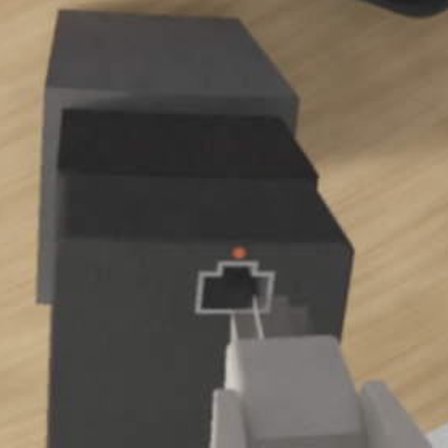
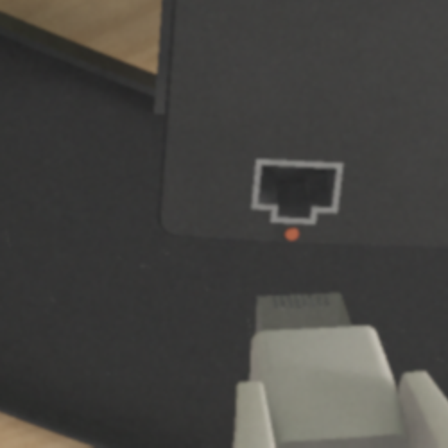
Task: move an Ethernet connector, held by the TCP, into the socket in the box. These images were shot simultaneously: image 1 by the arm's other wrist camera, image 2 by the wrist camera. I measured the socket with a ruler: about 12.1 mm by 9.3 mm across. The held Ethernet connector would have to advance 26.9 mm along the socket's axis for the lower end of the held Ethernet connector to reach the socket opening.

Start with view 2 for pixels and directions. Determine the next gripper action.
Swing the Ethernet connector's rear end 3 degrees to the left, pivoting on its tip. Roll it 4 degrees clockwise, as seen from its rear end. Move the Ethernet connector 0.0024 m to the right and 0.0083 m nearer to the camera. Then guide it straight in.
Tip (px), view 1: (268, 325)
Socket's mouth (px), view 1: (234, 293)
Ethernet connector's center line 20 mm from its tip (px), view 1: (285, 394)
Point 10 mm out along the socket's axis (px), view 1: (243, 319)
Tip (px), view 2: (297, 313)
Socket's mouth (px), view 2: (297, 186)
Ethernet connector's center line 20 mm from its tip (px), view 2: (316, 392)
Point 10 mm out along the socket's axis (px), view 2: (301, 211)
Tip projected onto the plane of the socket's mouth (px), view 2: (288, 233)
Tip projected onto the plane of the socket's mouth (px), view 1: (242, 252)

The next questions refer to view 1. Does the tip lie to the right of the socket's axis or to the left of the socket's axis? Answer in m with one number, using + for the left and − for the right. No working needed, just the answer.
-0.0036

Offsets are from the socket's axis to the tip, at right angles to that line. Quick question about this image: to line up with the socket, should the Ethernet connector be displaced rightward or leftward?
It should be displaced leftward.
